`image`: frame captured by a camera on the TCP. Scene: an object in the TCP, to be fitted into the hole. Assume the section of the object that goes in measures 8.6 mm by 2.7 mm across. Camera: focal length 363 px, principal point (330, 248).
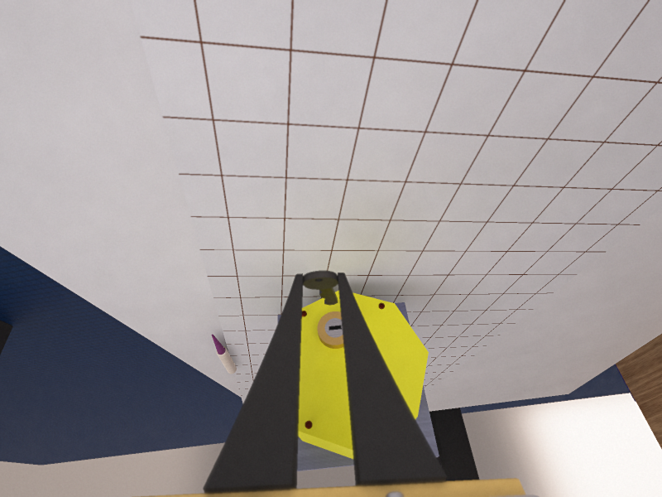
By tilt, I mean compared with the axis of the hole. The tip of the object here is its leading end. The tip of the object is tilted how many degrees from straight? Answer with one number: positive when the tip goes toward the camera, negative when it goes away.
-9°

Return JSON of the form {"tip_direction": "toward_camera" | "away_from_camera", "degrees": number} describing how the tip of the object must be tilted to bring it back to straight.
{"tip_direction": "toward_camera", "degrees": 9}

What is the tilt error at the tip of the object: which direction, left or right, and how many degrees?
Right, 6°

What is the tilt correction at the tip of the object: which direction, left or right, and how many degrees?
Left, 6°
